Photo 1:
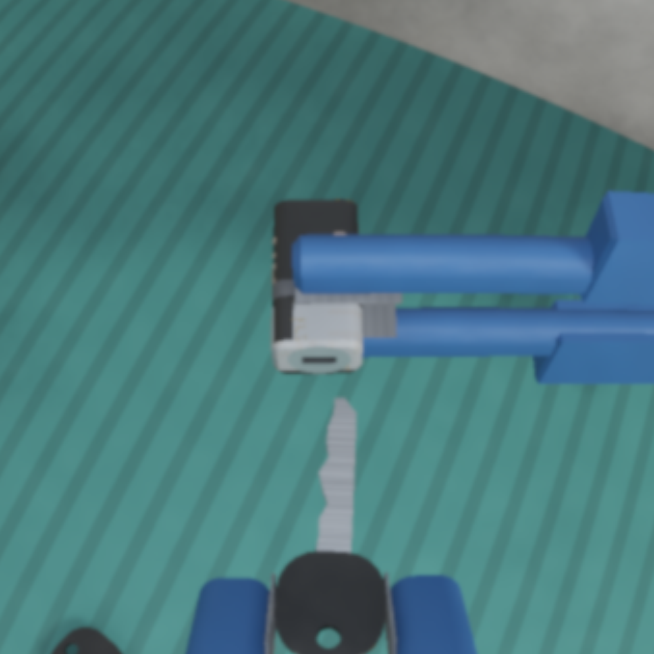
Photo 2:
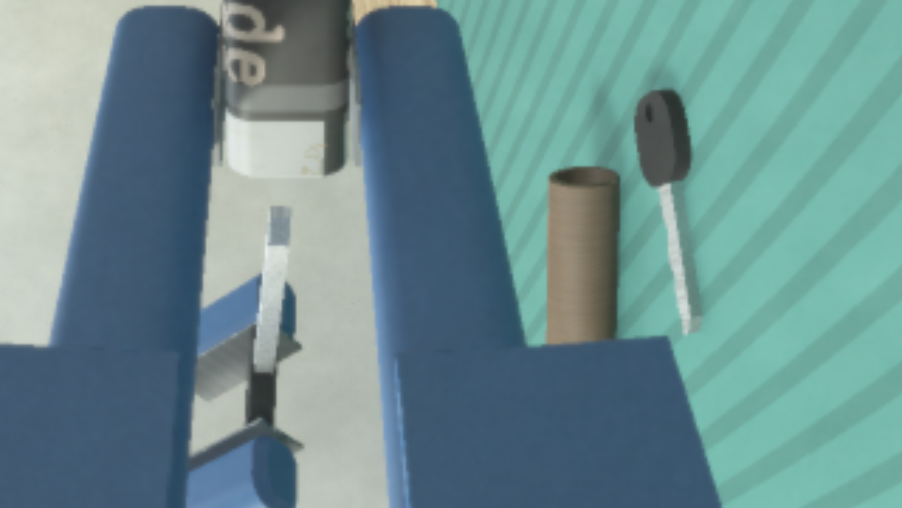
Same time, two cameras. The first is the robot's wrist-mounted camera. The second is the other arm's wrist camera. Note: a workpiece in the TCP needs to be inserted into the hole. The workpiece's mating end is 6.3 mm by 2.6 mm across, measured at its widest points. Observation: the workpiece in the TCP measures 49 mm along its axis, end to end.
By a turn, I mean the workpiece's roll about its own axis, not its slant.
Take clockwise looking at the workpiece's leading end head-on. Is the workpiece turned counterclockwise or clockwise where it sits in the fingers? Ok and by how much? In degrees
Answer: 0°
